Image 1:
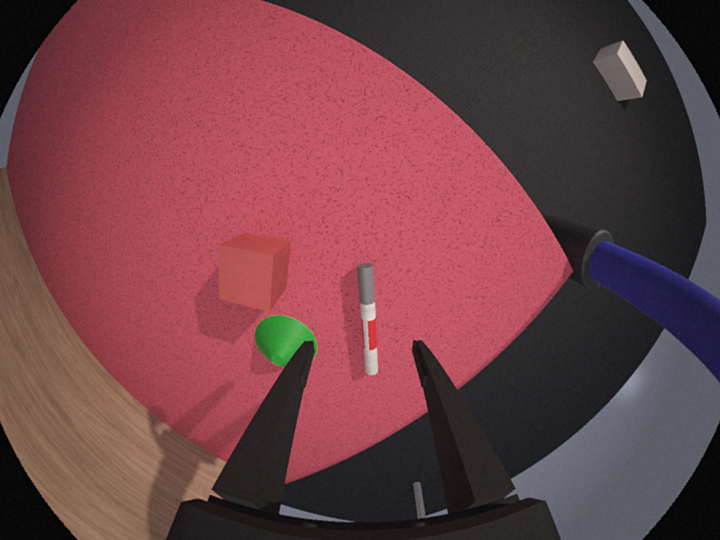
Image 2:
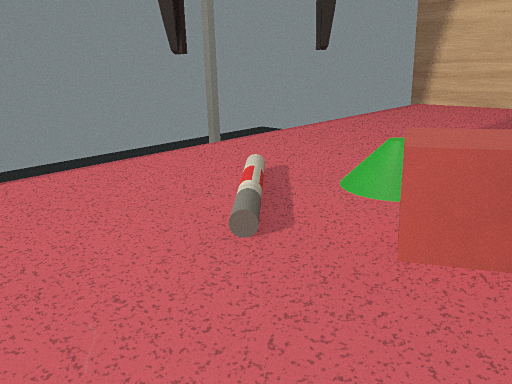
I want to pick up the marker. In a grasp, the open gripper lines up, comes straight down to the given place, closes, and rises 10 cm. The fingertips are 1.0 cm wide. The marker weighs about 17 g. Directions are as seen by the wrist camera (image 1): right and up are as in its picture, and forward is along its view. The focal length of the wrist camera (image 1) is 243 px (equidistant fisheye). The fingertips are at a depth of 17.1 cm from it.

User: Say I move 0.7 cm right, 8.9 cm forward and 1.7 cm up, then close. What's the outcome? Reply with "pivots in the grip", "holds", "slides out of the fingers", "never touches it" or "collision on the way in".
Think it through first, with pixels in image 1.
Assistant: Open fingertips: (335, 306) and (401, 305)
Their height above the table: 0.7 cm
Way in: clear.
The fingers overlap it by 1.0 cm from their tips.
Width at the pads: 1.6 cm
Once gripped, the pads press on it head-on.
Weight: about 17 g
Center of mass: (368, 324), 2.3 cm horizontally from the middle of where it's gripped
The pads can hold that.
Answer: holds
